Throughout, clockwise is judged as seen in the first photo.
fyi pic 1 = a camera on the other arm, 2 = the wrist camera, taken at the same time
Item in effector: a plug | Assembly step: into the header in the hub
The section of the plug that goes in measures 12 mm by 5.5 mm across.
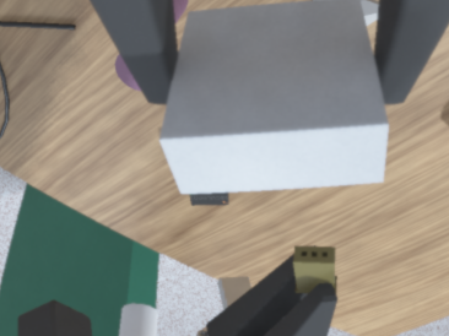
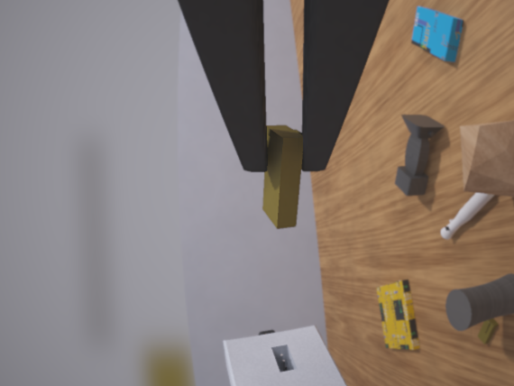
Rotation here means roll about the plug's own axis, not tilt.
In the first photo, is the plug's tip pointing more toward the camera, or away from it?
toward
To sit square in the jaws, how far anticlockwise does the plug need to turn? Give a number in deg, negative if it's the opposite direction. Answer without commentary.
21
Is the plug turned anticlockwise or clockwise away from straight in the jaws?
clockwise
